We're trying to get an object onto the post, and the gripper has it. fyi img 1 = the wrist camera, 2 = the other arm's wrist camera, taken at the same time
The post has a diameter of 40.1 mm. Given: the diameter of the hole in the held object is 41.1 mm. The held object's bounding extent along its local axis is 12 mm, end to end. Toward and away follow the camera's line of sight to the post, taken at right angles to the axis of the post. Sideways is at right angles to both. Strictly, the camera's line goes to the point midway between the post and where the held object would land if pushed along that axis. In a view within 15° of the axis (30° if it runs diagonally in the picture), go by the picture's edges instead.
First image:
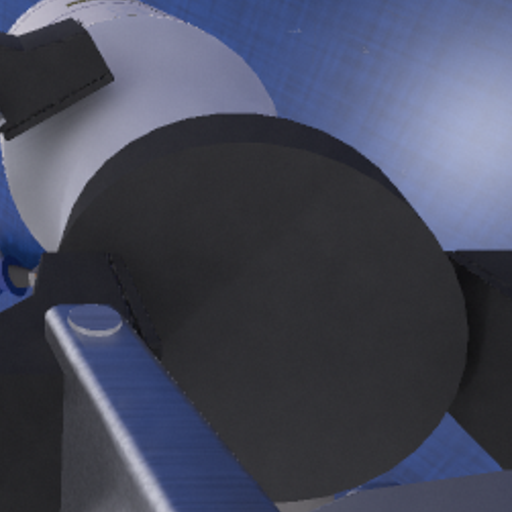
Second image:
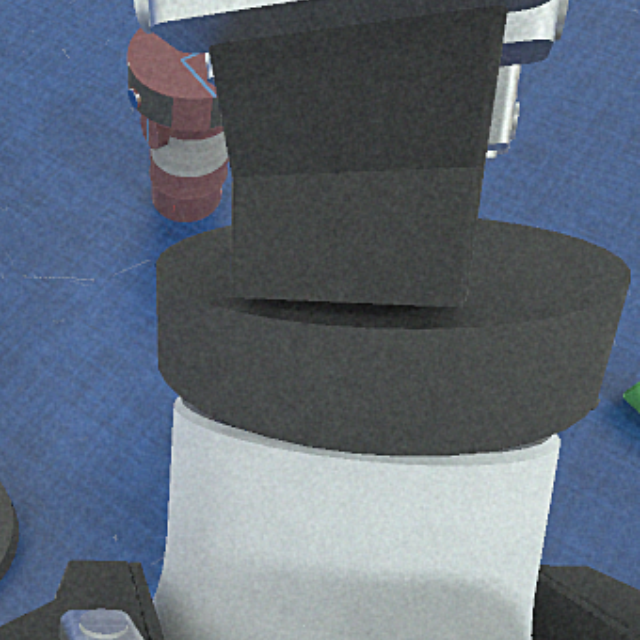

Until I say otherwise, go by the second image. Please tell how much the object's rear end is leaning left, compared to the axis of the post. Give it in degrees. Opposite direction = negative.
0

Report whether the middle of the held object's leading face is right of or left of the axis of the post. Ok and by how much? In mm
0.0 mm

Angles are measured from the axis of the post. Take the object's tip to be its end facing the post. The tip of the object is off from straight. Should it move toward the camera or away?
toward

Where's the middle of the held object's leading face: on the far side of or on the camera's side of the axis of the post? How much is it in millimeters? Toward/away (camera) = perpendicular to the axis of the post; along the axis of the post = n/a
0.0 mm

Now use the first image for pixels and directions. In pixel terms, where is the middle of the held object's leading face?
[234, 280]

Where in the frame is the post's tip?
[219, 261]

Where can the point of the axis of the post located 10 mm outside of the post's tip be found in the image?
[246, 297]

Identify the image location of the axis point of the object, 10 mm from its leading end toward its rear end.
[241, 322]

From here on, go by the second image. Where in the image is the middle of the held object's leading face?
[354, 358]

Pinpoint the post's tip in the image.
[349, 406]

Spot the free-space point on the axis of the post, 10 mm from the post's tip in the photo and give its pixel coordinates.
[358, 320]

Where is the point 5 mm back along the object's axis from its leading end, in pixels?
[358, 317]

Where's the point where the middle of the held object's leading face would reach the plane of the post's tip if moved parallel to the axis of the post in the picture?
[349, 406]

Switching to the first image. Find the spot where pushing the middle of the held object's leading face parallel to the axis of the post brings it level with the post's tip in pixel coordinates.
[219, 261]
